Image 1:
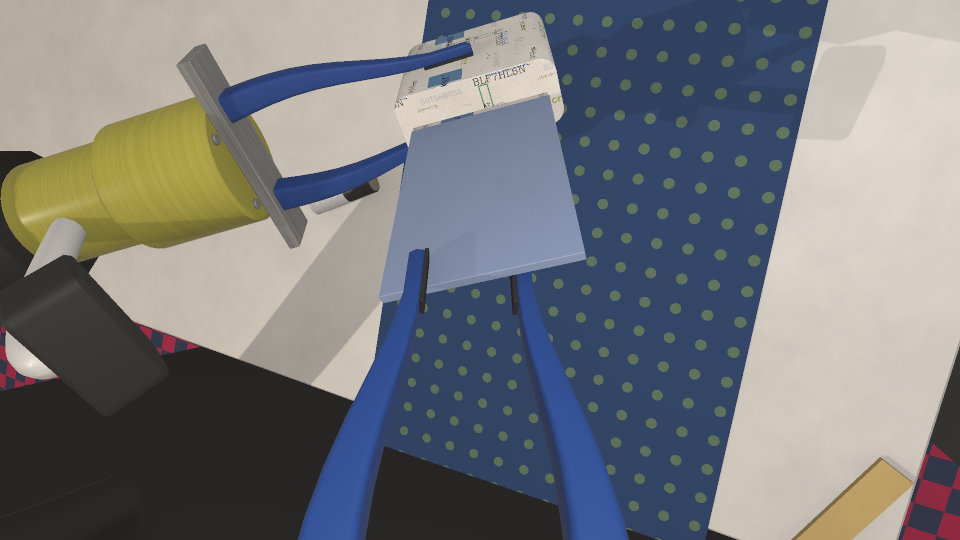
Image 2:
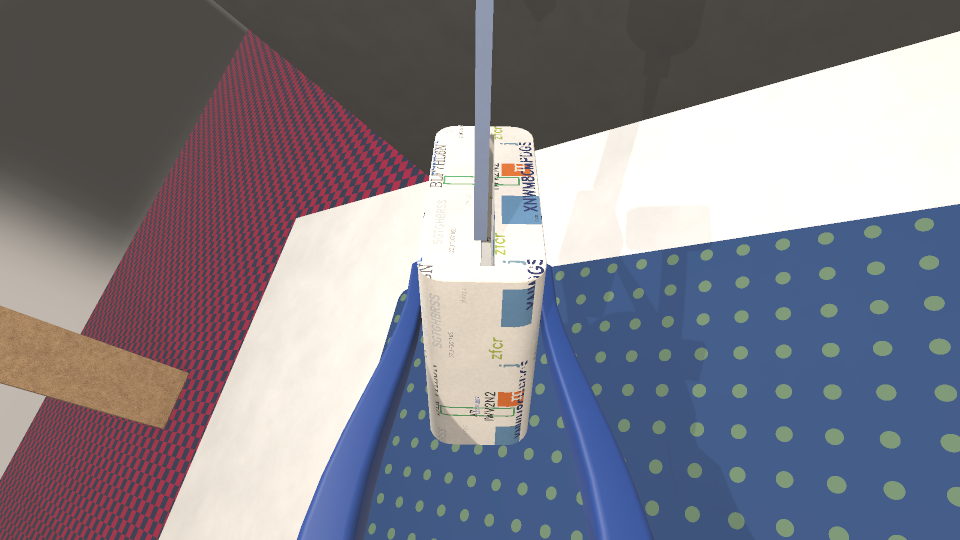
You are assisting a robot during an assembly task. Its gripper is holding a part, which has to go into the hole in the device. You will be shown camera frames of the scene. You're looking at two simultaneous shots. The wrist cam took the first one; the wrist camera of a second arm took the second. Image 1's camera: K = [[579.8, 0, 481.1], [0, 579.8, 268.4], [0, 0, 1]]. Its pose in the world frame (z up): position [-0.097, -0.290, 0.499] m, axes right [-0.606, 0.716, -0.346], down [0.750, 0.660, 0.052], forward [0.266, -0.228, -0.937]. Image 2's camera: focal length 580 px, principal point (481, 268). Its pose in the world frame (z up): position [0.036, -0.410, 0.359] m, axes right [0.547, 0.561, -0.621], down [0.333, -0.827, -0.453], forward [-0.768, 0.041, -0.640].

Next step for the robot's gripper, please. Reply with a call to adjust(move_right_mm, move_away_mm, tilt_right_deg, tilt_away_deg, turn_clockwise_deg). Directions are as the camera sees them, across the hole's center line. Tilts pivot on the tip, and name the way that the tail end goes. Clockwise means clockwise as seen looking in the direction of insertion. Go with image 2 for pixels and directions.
adjust(1.7, -0.5, 0, 0, 0)
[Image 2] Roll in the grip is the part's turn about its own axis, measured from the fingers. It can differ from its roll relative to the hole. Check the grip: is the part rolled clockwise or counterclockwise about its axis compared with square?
counterclockwise
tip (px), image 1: (479, 116)
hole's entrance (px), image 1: (479, 113)
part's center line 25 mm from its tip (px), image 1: (480, 146)
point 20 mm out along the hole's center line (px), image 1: (479, 136)
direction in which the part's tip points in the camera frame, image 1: [0.00, -0.64, 0.77]
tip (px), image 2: (482, 167)
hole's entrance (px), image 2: (488, 190)
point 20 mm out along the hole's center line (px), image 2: (490, 116)
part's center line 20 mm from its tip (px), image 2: (483, 89)
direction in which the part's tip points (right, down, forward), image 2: [-0.02, 0.75, 0.67]
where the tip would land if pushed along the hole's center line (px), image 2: (481, 189)
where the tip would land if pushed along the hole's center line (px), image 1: (479, 109)
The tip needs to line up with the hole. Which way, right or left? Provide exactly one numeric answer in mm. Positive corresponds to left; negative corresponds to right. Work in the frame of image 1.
0
